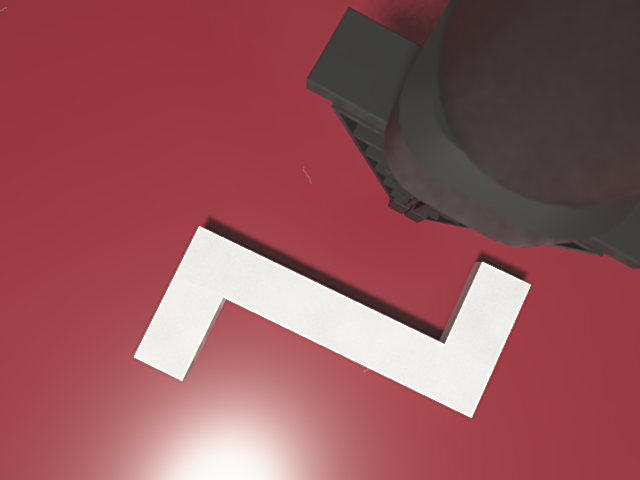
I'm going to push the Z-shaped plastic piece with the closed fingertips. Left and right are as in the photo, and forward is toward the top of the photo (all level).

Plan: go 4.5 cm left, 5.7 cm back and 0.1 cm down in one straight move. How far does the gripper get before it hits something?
About 4.5 cm
